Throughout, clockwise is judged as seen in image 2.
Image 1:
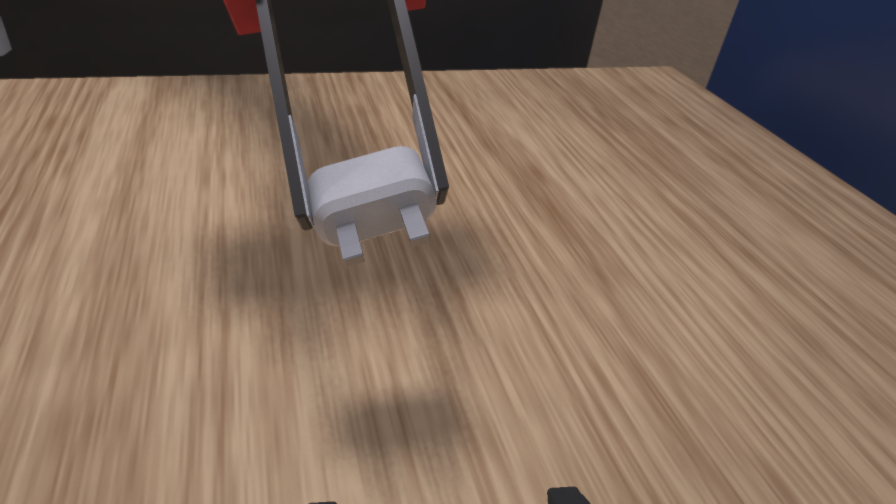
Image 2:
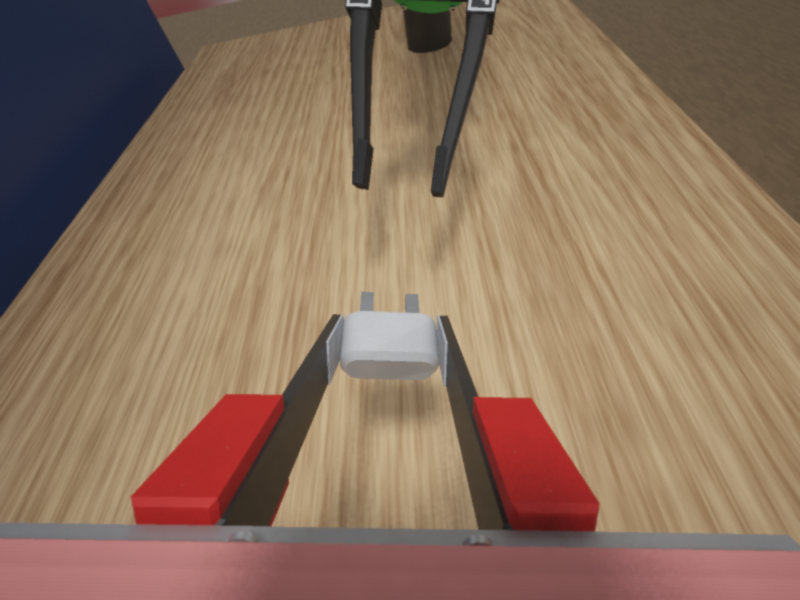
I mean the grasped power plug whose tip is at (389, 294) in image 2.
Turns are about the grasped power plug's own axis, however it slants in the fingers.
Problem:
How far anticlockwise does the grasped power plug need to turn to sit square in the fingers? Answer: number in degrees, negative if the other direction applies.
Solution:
5
